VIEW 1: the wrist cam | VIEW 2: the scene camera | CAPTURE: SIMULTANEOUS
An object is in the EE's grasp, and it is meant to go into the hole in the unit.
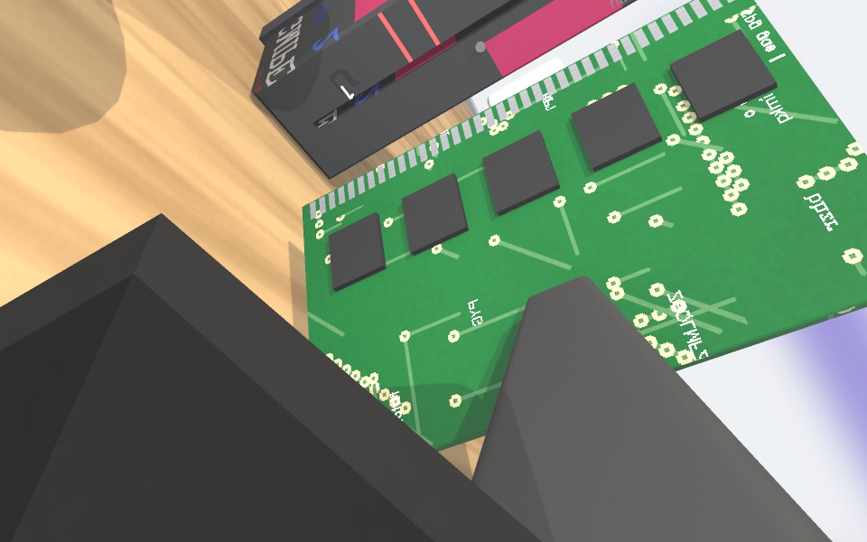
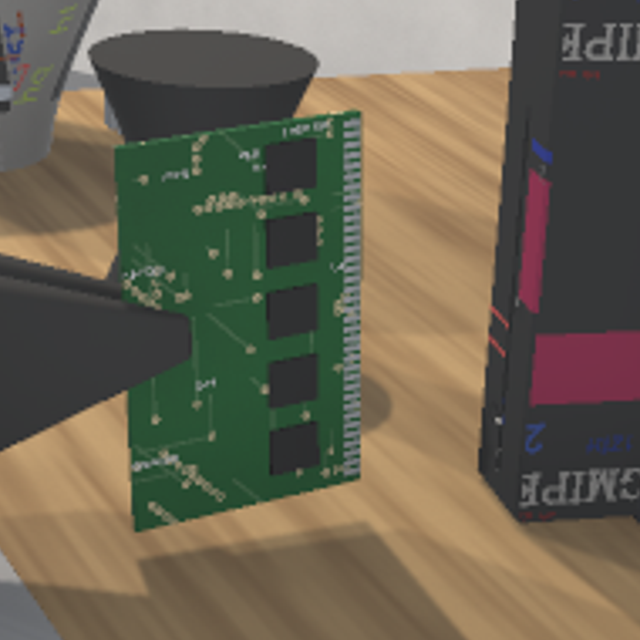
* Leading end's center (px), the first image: (494, 108)
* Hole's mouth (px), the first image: (470, 30)
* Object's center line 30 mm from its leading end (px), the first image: (541, 265)
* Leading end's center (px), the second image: (359, 301)
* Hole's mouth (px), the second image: (512, 295)
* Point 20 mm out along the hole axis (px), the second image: (414, 299)
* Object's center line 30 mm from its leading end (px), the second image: (218, 329)
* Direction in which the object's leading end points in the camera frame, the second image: [0.85, -0.24, 0.46]
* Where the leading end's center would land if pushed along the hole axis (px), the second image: (512, 295)
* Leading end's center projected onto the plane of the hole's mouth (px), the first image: (471, 30)
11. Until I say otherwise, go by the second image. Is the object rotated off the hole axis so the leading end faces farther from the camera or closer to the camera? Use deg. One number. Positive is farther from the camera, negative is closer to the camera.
+13
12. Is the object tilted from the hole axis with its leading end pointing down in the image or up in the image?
Up
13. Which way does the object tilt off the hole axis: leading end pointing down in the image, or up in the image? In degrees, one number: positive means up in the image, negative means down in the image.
+8
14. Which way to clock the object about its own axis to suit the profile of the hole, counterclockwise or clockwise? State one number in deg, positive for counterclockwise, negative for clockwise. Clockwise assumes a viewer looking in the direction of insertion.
0
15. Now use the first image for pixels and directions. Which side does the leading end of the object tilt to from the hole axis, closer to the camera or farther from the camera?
Closer
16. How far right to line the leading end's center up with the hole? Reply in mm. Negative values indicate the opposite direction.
0.0
